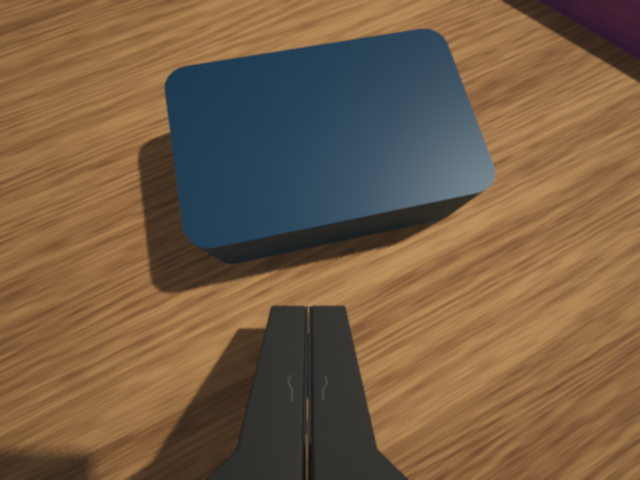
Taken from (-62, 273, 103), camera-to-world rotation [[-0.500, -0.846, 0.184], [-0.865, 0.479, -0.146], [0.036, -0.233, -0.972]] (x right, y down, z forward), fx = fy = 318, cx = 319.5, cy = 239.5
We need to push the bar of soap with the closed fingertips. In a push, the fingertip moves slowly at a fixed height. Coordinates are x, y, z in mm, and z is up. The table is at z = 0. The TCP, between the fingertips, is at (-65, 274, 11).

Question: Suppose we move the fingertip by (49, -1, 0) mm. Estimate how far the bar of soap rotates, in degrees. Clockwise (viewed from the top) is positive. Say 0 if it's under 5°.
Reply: 30
